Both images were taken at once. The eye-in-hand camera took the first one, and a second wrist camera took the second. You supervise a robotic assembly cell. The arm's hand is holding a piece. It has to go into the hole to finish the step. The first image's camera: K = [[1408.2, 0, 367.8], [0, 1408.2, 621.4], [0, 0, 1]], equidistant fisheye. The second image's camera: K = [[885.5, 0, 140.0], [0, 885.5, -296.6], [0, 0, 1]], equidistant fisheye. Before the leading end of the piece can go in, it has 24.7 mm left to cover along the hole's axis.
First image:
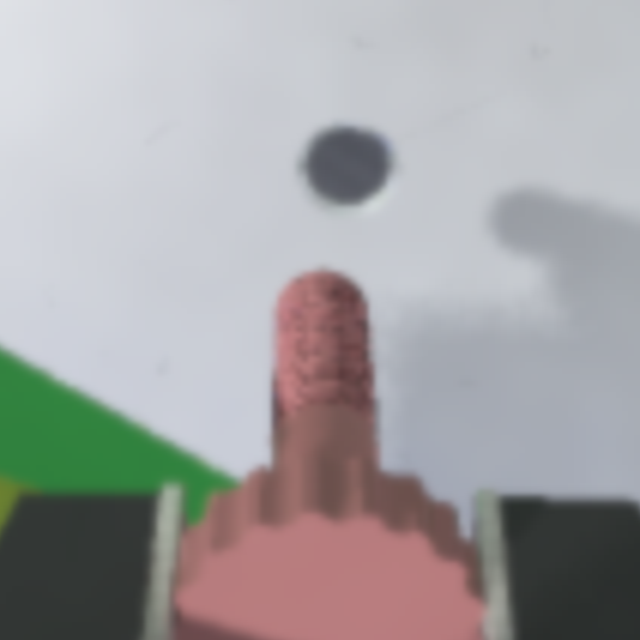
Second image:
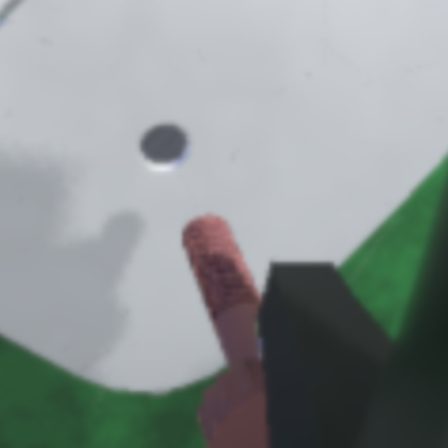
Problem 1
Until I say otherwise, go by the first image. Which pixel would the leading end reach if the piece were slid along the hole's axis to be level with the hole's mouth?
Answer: (327, 164)
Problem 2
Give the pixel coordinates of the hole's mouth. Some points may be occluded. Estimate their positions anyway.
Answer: (348, 170)
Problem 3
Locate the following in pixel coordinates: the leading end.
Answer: (322, 309)
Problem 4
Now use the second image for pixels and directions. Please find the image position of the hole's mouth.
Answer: (164, 147)
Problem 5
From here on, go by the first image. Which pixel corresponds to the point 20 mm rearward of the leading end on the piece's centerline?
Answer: (325, 480)
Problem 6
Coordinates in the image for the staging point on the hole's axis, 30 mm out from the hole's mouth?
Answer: (348, 356)
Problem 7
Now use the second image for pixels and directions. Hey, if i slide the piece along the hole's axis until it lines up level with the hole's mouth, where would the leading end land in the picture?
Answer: (169, 138)
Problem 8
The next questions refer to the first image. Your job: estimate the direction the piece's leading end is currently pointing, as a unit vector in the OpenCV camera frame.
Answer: [-0.03, -0.63, 0.77]
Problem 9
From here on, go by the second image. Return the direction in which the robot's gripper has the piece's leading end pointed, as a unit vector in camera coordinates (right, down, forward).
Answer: [-0.16, -0.04, 0.99]
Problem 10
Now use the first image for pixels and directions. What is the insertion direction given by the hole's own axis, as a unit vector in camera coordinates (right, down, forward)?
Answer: [-0.01, -0.65, 0.76]
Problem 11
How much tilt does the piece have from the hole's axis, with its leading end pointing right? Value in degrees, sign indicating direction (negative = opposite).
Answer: -1
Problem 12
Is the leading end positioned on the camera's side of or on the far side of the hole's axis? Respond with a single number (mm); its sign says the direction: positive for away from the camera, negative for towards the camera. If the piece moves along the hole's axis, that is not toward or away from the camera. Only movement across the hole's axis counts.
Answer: -0.5
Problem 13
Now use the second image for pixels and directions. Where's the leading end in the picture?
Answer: (204, 233)
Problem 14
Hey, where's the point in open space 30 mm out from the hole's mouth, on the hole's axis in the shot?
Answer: (208, 269)
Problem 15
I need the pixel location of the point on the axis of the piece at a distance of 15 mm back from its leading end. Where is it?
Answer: (237, 311)
